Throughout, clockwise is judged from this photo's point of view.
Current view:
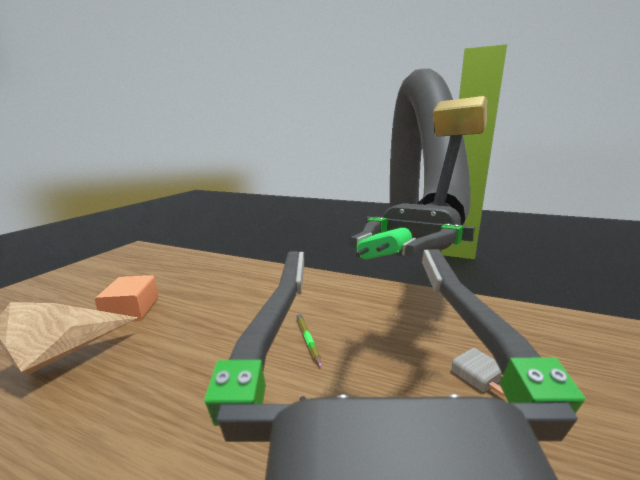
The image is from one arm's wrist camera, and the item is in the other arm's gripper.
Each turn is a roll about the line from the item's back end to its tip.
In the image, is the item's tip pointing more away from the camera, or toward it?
toward
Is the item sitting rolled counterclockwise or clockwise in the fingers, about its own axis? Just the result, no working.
counterclockwise
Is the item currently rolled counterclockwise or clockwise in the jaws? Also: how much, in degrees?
20° counterclockwise
